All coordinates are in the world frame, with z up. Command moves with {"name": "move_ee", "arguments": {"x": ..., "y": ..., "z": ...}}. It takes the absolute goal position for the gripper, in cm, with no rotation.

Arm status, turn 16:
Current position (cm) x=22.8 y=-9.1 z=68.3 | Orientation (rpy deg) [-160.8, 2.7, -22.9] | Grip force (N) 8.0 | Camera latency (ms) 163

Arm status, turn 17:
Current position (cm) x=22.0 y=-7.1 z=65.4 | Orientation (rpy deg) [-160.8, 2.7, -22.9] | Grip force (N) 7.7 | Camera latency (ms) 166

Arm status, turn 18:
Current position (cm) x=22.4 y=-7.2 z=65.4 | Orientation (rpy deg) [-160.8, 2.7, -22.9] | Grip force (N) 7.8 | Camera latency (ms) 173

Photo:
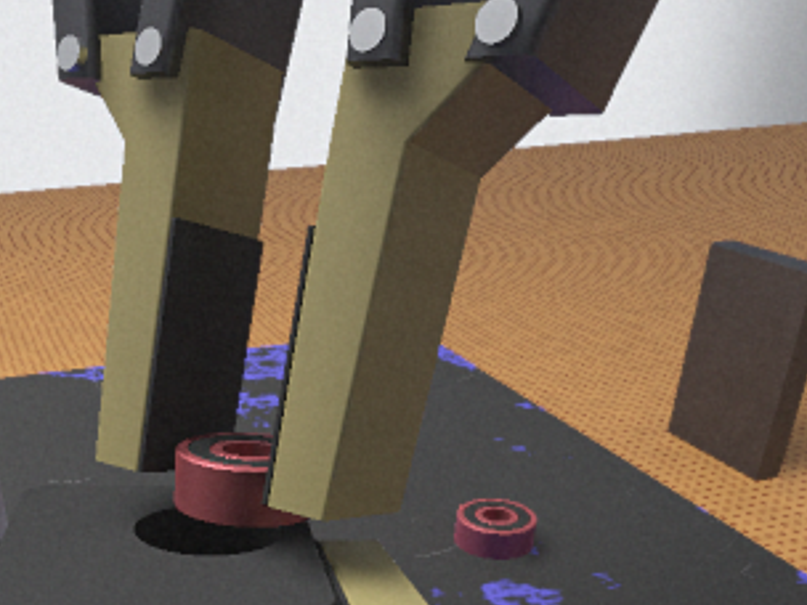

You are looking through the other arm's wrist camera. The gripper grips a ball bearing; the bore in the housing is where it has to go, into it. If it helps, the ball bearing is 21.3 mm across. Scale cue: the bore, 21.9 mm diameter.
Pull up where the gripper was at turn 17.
x=22.0 y=-7.1 z=65.4

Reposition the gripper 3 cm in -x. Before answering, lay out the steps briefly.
Now at x=22.4 y=-7.2 z=65.4
Move by x=-3.0 y=0.0 z=0.0
x: 22.4 - 3.0 = 19.4
y: -7.2 + 0.0 = -7.2
z: 65.4 + 0.0 = 65.4
So: {"name": "move_ee", "arguments": {"x": 19.4, "y": -7.2, "z": 65.4}}
